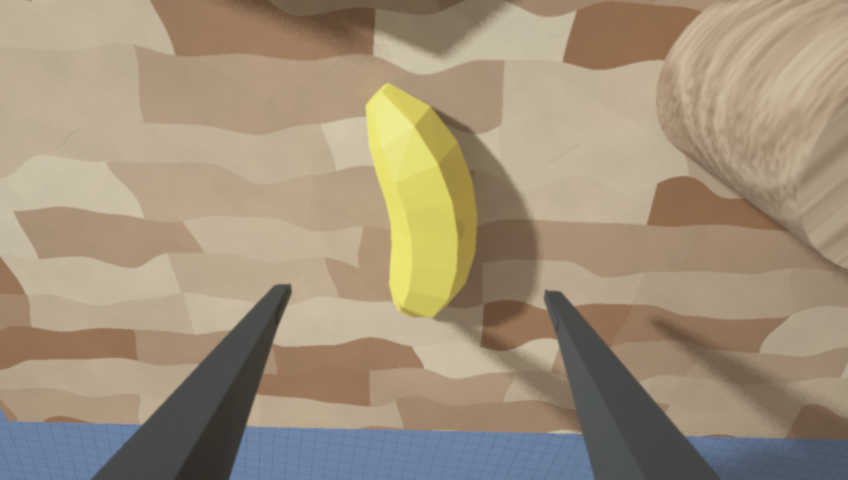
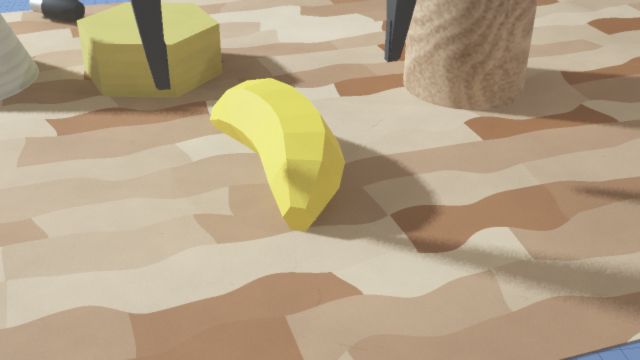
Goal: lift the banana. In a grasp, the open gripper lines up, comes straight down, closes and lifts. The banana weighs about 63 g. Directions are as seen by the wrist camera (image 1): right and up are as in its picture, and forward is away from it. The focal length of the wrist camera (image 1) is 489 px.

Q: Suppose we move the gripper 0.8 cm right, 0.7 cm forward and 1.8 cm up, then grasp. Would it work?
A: No
